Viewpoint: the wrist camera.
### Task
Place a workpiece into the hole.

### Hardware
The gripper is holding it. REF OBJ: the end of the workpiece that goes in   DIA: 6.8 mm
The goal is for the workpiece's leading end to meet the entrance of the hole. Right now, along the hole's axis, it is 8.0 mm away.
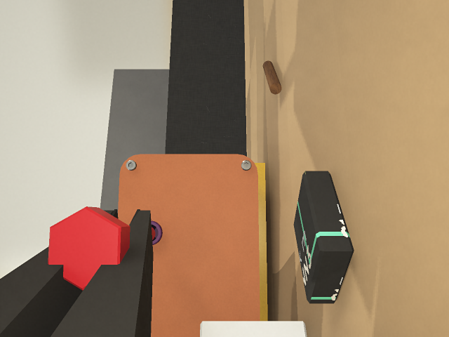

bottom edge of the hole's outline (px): [149, 241]

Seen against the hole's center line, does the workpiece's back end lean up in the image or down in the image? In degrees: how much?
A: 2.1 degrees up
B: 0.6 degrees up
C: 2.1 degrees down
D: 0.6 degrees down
C

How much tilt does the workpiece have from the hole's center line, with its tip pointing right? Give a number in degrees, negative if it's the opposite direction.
-0.2
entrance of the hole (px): [149, 233]
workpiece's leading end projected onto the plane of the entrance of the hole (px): [150, 233]

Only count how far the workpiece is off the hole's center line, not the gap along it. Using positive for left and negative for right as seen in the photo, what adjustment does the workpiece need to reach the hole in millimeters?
+0.7 mm

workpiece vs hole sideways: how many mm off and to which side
0.7 mm, right
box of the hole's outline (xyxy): [140, 224, 158, 241]
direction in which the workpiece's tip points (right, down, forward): [0.00, 0.12, 0.99]
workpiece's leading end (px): [147, 233]
